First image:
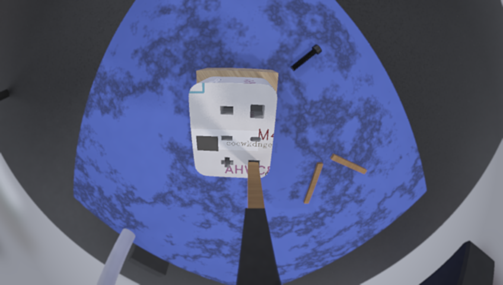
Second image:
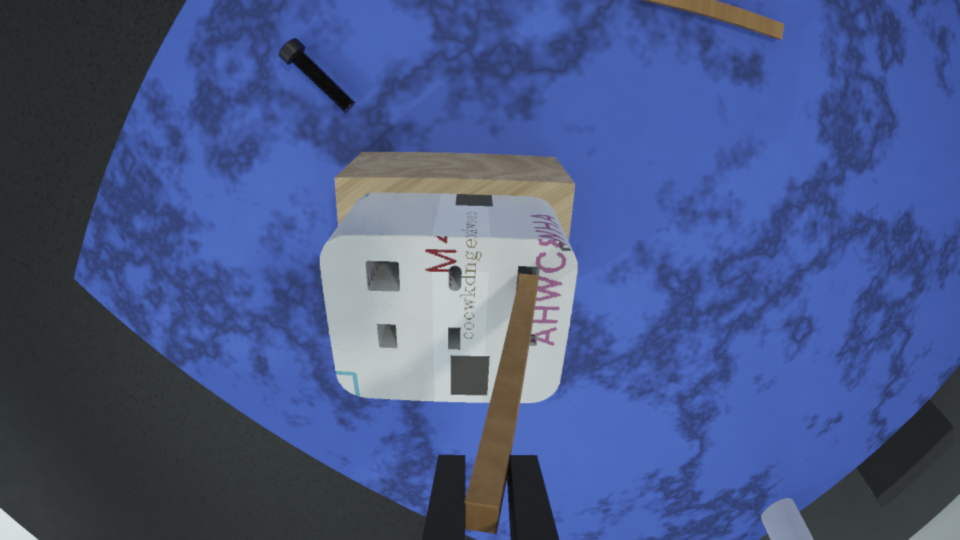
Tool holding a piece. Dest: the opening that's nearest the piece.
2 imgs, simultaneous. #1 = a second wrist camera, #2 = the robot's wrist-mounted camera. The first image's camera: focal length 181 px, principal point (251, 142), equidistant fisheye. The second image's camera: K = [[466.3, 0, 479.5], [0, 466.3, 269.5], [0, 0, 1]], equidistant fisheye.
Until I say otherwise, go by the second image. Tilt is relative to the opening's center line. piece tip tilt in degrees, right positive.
10
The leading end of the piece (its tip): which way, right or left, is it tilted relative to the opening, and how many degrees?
Right, 10°
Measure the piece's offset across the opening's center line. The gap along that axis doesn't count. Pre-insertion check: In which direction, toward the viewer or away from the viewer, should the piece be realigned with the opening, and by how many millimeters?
Toward the viewer, 0.9 mm
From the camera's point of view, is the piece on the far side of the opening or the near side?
The far side
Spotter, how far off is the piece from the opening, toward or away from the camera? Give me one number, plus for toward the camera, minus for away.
-0.9 mm
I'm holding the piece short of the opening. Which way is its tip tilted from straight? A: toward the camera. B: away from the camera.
B
